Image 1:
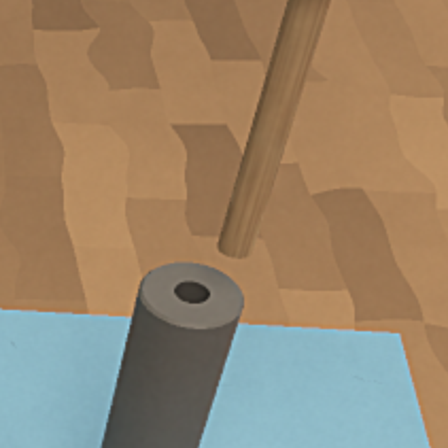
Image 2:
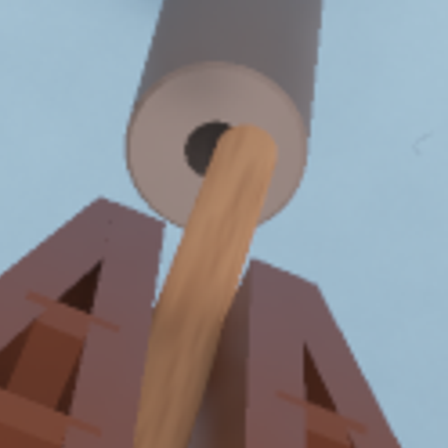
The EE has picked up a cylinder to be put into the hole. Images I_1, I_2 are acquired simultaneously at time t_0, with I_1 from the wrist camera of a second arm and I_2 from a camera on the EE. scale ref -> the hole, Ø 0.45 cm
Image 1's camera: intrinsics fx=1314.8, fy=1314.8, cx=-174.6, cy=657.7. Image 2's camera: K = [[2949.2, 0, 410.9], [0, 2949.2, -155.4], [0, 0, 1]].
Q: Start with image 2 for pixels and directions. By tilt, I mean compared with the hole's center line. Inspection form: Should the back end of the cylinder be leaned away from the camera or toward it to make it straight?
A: The back end should be leaned 2.7° away from the camera.

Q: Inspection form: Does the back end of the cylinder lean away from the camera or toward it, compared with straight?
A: The back end leans 2.7° toward the camera.

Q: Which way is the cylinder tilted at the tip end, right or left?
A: Right

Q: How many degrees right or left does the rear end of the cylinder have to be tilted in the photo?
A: 3.0° right.

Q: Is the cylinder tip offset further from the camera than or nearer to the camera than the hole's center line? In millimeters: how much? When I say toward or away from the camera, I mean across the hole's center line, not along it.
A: 3 mm nearer

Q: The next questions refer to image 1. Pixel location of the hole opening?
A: (192, 292)

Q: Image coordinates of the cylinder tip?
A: (234, 248)

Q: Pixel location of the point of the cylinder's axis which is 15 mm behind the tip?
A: (270, 130)

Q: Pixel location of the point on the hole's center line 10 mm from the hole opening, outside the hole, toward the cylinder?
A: (211, 223)

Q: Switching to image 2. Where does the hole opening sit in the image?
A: (215, 151)

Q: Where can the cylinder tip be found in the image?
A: (246, 154)

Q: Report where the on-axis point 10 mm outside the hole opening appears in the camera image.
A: (206, 200)

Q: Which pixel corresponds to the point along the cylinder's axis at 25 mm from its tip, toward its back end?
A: (205, 270)

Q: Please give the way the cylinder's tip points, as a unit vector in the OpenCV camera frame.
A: [0.04, -0.18, 0.98]

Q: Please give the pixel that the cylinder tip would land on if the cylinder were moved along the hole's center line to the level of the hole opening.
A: (252, 120)

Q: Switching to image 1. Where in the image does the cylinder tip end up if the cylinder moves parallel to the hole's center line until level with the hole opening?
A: (220, 297)
